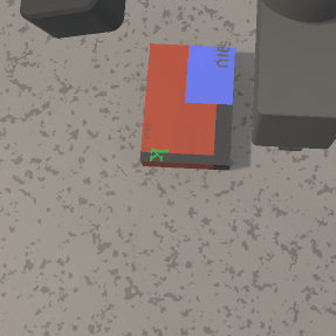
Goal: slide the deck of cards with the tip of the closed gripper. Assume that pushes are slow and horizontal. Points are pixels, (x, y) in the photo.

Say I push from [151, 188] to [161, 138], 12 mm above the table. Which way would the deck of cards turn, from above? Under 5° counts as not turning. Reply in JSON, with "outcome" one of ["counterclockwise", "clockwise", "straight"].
{"outcome": "clockwise"}
